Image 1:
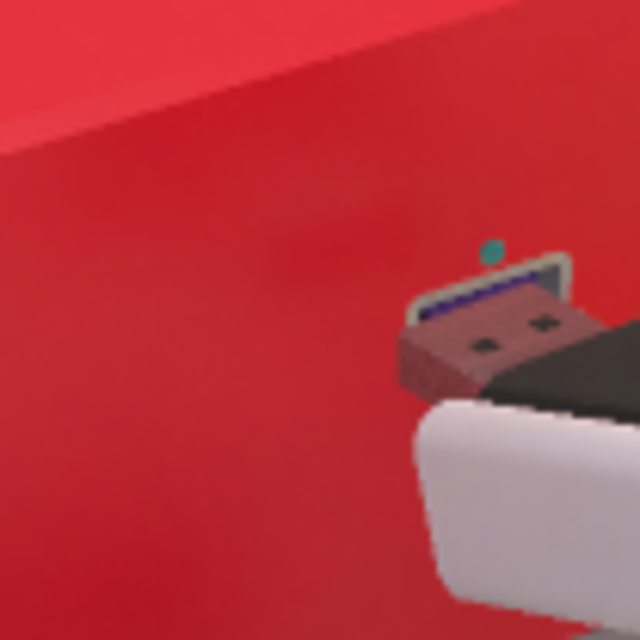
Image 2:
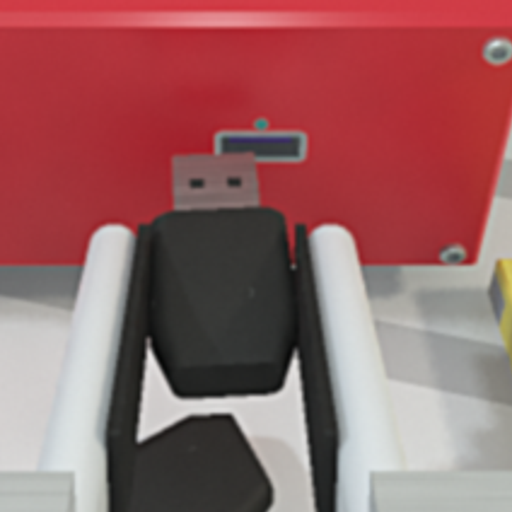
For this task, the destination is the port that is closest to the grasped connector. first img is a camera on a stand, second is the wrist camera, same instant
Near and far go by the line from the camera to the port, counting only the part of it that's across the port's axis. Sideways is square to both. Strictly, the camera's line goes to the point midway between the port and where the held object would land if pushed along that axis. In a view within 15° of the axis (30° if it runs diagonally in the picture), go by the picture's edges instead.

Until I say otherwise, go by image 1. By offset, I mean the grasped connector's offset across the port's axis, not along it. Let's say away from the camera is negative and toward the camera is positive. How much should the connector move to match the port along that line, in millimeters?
-8.1 mm

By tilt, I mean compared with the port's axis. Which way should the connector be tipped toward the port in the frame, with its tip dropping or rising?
rising

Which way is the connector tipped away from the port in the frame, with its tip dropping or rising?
dropping
